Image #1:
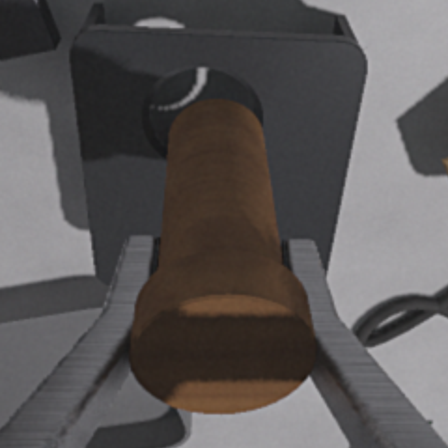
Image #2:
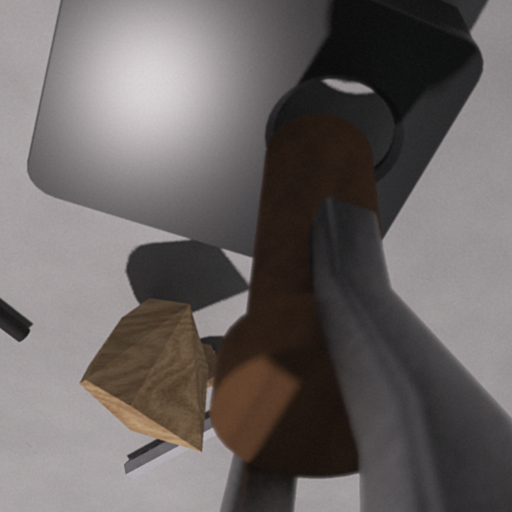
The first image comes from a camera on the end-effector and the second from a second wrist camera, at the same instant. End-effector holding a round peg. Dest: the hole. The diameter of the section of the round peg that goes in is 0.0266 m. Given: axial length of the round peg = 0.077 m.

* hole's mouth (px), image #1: [202, 120]
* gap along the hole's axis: 4.3 mm
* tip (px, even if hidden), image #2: [319, 156]

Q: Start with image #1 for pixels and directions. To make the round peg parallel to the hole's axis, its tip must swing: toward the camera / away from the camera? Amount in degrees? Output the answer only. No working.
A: 0°

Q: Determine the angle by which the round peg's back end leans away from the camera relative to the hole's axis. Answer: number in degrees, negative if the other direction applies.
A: 0
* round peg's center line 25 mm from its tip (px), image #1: [218, 189]
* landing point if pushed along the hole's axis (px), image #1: [216, 129]
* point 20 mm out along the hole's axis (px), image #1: [201, 159]
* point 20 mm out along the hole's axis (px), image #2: [337, 183]
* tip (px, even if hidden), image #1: [216, 136]
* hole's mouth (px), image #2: [334, 138]
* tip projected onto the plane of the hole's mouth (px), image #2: [318, 147]

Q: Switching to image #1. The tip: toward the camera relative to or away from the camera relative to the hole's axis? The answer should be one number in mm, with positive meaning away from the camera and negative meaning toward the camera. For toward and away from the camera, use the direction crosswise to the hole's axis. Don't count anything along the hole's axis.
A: 2.6

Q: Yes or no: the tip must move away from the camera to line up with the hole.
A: no

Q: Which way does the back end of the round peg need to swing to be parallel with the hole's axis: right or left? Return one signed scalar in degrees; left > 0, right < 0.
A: 1

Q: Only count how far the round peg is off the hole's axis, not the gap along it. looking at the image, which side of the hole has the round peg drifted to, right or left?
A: right

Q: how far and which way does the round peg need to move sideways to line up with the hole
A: 3.9 mm left
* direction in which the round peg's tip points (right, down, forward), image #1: [-0.05, -0.60, 0.80]

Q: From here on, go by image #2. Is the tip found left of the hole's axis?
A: yes

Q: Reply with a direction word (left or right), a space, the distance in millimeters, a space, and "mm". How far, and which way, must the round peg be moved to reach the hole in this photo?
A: right 4.1 mm
